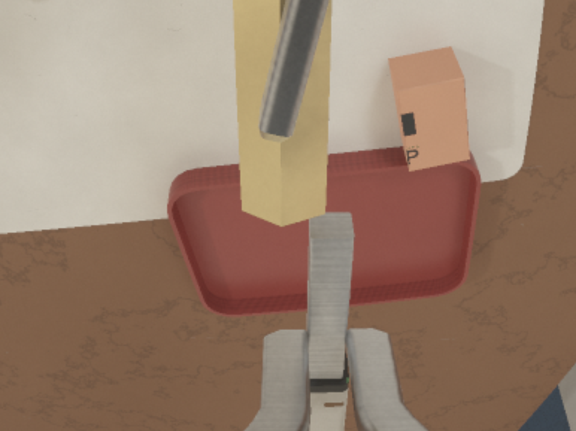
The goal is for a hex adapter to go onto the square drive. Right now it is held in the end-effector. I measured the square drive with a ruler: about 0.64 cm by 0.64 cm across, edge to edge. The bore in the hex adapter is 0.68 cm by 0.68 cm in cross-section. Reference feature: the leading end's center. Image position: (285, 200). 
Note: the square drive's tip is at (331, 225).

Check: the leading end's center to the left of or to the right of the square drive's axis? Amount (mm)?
6.7 mm left
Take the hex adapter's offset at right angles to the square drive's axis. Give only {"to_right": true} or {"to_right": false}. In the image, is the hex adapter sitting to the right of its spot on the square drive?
{"to_right": false}
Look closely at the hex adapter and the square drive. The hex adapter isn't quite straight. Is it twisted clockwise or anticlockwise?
anticlockwise
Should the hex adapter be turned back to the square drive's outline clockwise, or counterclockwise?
clockwise
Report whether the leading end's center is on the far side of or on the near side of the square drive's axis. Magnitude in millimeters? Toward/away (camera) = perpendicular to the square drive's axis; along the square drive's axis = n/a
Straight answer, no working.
0.0 mm
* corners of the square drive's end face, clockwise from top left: (309, 212), (351, 212), (354, 238), (310, 238)
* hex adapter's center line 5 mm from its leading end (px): (285, 170)
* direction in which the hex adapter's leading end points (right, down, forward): [0.00, 0.87, 0.50]
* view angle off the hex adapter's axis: 56 degrees
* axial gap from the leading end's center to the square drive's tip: 4.3 mm
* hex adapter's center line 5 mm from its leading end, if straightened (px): (285, 170)
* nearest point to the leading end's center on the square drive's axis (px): (332, 201)
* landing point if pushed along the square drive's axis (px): (285, 224)
